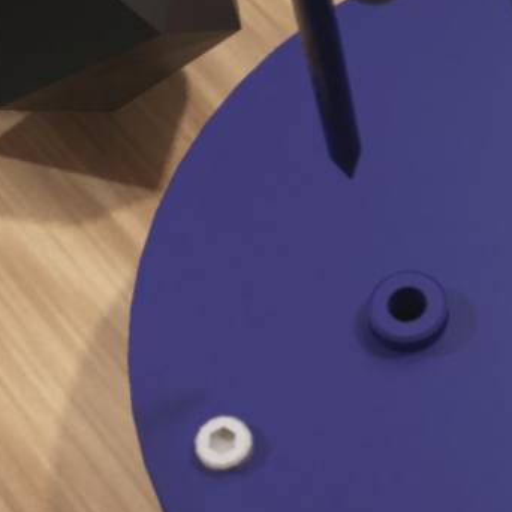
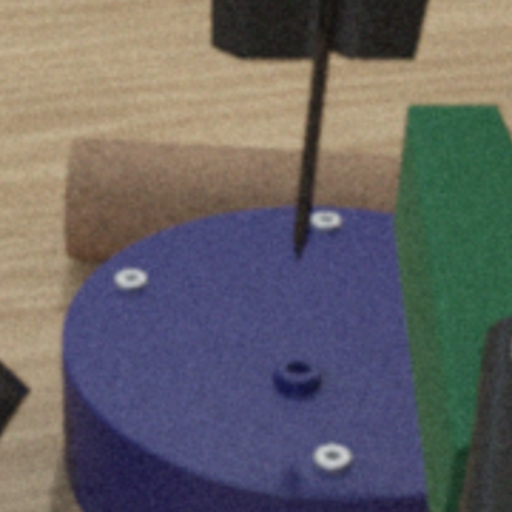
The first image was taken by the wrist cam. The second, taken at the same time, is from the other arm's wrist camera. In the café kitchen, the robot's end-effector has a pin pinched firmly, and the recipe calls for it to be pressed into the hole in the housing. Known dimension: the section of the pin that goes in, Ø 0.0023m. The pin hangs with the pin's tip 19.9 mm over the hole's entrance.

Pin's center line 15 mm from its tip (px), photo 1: (321, 43)
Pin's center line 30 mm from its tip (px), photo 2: (320, 66)
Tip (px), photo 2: (297, 260)
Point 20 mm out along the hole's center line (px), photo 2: (304, 250)
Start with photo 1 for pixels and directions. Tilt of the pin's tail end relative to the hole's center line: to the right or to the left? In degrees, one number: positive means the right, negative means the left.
-1
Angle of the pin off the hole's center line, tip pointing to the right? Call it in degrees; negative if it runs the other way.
1
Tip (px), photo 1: (350, 177)
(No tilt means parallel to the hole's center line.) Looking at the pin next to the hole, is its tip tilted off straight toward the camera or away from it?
Its tip is tilted off away from the camera.
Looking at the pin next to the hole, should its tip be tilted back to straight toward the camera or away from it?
Its tip should be tilted back toward the camera.
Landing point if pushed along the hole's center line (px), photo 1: (374, 307)
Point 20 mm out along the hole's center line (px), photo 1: (390, 171)
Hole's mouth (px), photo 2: (298, 368)
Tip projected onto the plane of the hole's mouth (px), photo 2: (291, 378)
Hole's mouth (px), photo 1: (407, 304)
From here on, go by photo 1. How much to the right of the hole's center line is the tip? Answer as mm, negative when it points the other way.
-3
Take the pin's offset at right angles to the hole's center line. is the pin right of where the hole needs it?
no
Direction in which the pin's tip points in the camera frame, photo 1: [0.20, 0.22, 0.95]
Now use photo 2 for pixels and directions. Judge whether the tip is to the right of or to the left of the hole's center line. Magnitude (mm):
Left, 1 mm
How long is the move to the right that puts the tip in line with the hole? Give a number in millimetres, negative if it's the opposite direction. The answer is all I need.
1
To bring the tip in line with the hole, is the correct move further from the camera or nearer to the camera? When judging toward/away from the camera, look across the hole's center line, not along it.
Further
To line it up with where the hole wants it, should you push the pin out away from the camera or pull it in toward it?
Push out
